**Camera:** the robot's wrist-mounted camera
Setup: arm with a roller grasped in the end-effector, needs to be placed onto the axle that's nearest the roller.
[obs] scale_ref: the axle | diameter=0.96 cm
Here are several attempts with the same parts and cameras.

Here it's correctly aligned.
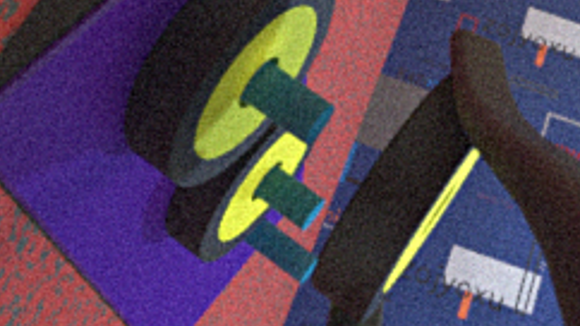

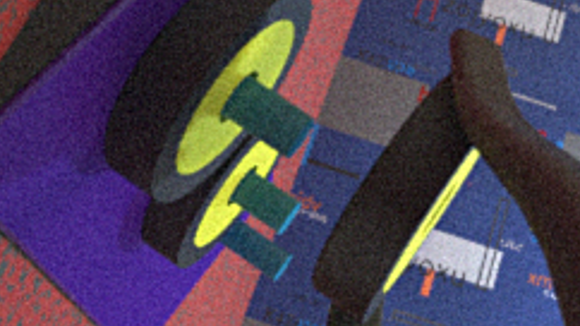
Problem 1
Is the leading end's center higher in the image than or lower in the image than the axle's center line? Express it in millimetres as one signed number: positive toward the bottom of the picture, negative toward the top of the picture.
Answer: -3.9
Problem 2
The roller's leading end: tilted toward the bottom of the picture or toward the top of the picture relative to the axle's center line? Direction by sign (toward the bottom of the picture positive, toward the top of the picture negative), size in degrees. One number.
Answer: -1
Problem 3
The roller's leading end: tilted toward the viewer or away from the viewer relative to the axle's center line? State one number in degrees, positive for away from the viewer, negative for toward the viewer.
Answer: +4
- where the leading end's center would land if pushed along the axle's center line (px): [310, 121]
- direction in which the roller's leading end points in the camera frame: [-0.82, -0.53, 0.19]

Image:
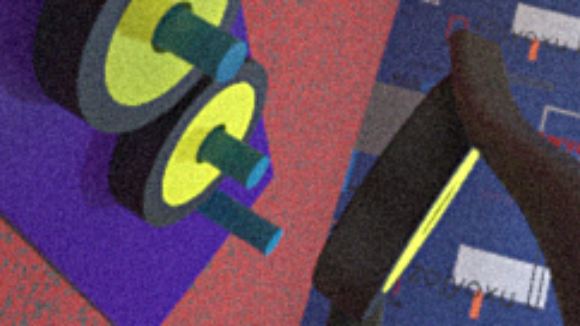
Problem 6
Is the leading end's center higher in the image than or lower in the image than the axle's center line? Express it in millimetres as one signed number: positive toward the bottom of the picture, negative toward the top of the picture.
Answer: +3.3
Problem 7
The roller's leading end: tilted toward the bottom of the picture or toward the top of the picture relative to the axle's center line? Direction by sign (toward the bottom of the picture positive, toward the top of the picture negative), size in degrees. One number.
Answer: -5
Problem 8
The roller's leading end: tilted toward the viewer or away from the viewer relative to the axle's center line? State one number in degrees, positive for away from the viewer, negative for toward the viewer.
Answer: -3
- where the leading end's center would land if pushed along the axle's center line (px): [227, 78]
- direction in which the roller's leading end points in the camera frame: [-0.82, -0.53, 0.19]

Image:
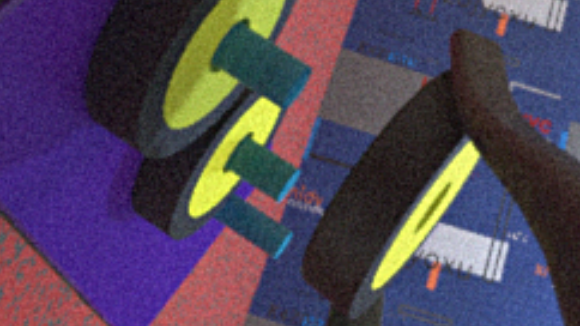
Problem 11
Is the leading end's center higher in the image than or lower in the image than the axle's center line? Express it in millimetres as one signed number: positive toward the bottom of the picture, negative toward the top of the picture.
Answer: +4.2
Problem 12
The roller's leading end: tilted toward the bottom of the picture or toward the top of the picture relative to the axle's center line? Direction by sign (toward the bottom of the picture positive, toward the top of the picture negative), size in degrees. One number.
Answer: -4
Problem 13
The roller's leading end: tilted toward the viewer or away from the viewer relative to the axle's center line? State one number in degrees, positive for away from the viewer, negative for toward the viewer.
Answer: +7
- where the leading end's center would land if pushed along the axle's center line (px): [294, 112]
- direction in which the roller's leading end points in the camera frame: [-0.80, -0.55, 0.25]

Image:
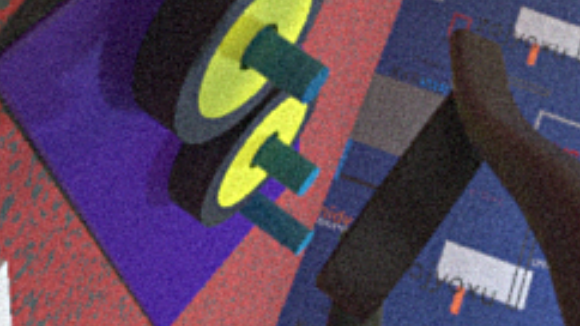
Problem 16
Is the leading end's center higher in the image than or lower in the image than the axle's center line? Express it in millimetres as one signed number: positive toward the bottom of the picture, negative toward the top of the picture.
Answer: +5.6
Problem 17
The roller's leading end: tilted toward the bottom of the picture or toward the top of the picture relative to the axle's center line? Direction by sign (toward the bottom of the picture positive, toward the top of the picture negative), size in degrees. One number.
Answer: -2
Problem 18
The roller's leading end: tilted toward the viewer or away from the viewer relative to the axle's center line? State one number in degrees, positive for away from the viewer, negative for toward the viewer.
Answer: -5
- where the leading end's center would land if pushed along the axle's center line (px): [290, 102]
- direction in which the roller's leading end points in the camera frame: [-0.81, -0.58, 0.11]
